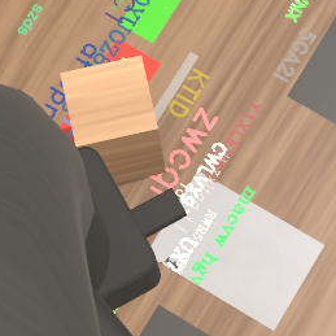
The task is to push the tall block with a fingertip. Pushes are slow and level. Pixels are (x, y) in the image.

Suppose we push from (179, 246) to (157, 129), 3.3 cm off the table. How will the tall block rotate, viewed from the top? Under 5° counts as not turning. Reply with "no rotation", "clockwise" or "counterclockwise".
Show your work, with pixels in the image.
In the image, it goes mostly up.
The center of mass is at (116, 126).
The push's line passes right of the center of mass.
Pushing up, right of the center of mass, turns it counterclockwise.
Answer: counterclockwise
